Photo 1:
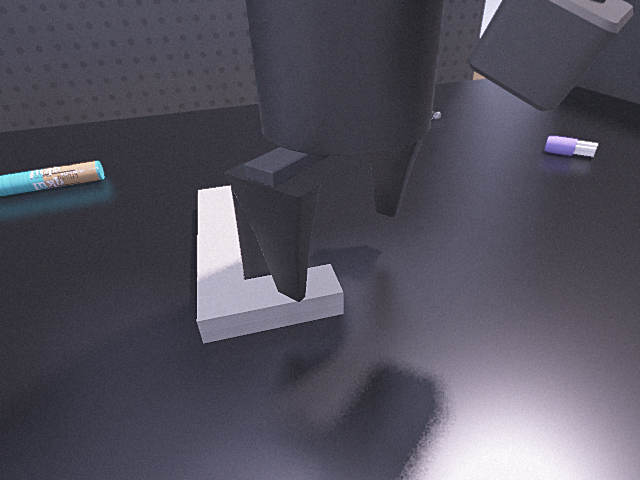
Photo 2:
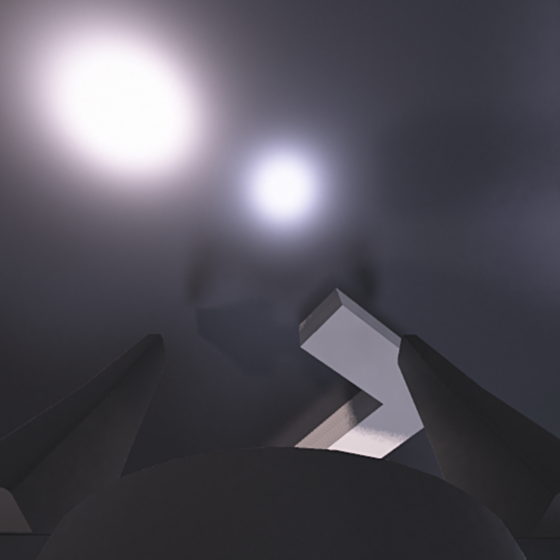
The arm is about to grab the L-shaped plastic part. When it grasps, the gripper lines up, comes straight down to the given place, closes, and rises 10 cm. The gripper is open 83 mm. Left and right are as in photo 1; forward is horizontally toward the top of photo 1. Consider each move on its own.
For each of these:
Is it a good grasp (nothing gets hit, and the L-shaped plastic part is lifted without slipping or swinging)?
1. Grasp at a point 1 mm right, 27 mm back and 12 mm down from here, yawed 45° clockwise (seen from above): No
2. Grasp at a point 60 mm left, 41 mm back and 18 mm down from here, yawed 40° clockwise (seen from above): No
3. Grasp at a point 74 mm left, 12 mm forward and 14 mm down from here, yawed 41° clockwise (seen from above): Yes
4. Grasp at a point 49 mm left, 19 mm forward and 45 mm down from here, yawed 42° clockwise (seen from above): No
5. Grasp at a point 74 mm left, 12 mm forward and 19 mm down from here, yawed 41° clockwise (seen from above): Yes
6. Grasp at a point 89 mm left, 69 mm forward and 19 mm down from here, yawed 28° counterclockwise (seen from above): No
